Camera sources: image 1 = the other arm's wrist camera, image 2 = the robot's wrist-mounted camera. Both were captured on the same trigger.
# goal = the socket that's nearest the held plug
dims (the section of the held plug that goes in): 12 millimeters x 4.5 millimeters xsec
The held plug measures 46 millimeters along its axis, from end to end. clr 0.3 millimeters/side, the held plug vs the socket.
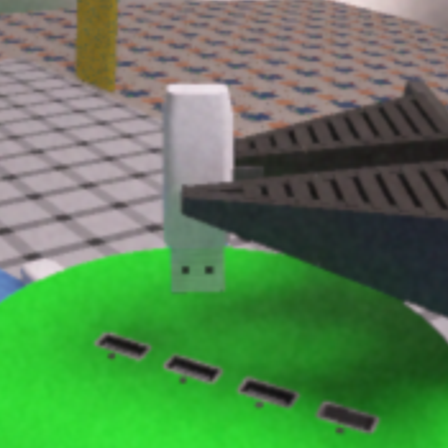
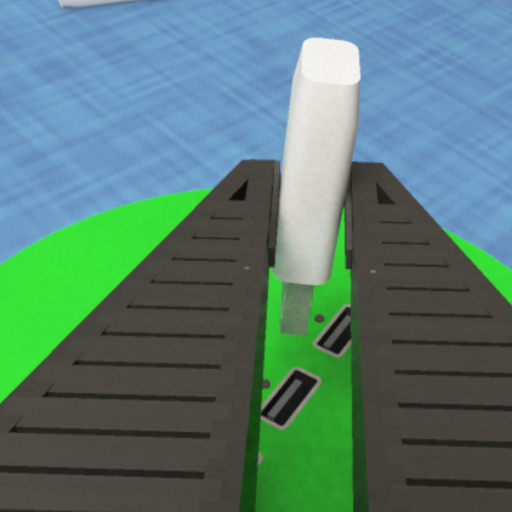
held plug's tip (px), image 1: (196, 288)
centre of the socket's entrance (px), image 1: (192, 368)
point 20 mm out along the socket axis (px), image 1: (193, 299)
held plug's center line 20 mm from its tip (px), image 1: (196, 206)
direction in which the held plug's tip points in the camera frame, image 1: [-0.02, 0.89, 0.45]
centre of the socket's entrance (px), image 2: (289, 397)
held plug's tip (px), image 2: (293, 309)
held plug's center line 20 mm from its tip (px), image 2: (307, 214)
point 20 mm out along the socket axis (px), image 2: (292, 319)
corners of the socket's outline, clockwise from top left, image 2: (295, 369), (318, 380), (282, 427), (258, 414)
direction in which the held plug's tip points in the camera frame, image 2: [-0.11, 0.80, 0.59]
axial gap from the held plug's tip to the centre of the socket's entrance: 23.1 mm
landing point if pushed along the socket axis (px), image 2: (290, 400)
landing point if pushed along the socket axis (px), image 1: (195, 368)

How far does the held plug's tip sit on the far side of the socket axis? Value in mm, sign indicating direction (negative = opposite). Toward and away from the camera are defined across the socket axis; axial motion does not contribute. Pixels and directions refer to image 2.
-0.7

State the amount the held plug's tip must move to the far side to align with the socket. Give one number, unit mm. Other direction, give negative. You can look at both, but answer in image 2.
0.7

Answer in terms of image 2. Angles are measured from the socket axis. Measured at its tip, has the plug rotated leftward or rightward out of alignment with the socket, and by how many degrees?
Leftward, 5°

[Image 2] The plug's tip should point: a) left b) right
b

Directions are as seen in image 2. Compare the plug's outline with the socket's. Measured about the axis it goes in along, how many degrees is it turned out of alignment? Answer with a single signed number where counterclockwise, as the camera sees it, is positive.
+30 degrees

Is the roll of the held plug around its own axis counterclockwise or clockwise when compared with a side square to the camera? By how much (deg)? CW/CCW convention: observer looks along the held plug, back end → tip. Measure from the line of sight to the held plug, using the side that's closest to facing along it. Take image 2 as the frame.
4 deg counterclockwise

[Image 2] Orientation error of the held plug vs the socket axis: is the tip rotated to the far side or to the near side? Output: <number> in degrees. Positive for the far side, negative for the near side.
0

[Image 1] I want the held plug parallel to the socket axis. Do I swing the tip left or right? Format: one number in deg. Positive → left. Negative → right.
1
